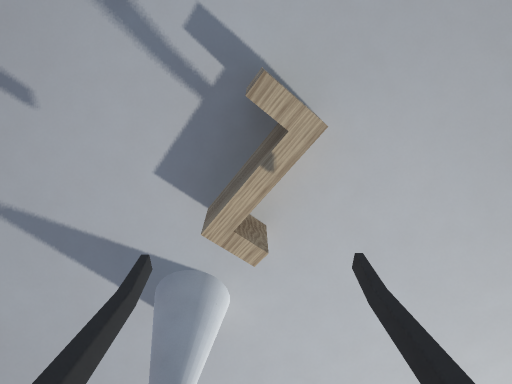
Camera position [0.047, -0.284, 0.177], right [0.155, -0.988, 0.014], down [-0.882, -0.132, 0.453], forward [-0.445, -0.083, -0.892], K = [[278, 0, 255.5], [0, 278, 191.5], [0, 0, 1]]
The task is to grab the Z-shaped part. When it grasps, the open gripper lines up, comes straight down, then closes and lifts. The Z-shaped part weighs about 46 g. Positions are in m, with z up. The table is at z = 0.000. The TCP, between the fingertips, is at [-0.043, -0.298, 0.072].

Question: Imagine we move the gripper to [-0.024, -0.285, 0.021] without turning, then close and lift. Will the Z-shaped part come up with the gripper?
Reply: Yes.

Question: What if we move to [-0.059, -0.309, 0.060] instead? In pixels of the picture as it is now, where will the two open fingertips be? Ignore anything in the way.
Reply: [178, 271] and [355, 270]

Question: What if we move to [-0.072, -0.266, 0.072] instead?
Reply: [88, 299] and [276, 297]

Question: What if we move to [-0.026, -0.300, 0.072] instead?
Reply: [155, 233] and [369, 232]

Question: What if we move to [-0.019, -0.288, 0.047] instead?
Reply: [146, 191] and [332, 190]
